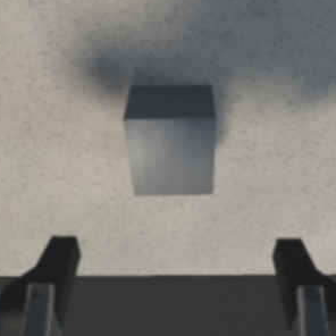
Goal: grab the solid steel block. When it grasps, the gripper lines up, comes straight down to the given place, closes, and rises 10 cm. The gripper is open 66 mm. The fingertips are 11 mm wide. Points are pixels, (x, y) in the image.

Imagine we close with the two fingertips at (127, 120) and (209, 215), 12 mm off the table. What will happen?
A finger hits the solid steel block on the way in.
